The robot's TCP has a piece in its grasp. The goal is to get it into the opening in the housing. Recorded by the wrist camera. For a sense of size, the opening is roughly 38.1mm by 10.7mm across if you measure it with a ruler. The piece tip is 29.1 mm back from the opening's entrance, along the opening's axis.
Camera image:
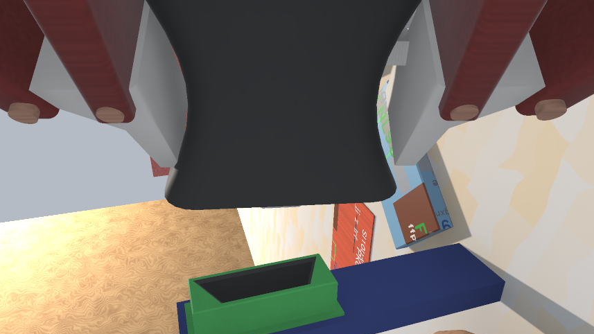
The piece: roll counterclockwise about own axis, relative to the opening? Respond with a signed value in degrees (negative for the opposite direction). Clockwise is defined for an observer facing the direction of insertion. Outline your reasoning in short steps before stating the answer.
Across its tip, its midline runs from x=256, y=205 to x=303, y=203
Matched to the opening, that would run from x=257, y=208 to x=302, y=200
So it's rolled about 11° clockwise
Answer: -11
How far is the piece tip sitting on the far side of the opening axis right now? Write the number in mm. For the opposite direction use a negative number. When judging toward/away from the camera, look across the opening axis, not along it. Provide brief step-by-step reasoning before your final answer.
Tip at x=280, y=204, opening at x=262, y=280
Gap along the axis ≈ 29.1 mm
Pushed straight in, it lands at x=281, y=287
Its miss has a component of 7.8 px to the near side
Scale that way ≈ 2.14 px/mm
Offset = 7.8 / 2.14 = 3.6 mm
Answer: -3.6
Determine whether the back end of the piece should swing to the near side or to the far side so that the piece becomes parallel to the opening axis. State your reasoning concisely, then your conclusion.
If it were straight, the piece would be seen about 61° from end-on
It's seen about 53° from end-on
Its back end leans 61 - 53 = 8° to the near side, so its tip points to the far side
Answer: far side
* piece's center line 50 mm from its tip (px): x=283, y=14
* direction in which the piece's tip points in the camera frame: [-0.02, 0.84, 0.54]
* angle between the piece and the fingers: 33°
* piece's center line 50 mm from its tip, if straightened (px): x=277, y=10
